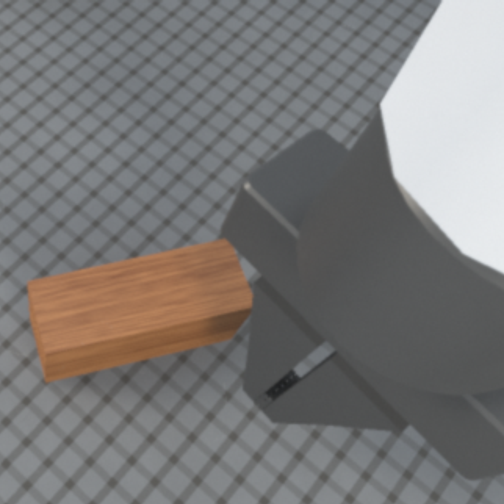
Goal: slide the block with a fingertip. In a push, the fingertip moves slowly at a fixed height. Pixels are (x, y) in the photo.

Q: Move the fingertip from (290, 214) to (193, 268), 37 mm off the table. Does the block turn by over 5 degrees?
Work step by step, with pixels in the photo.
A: In the photo, it goes mostly left.
The center of mass is at (135, 312). Projected to the push's height, it's at (138, 300).
The push's line passes through the center of mass.
Pushing left, through the center of mass, slides it with almost no turn.
Answer: No.
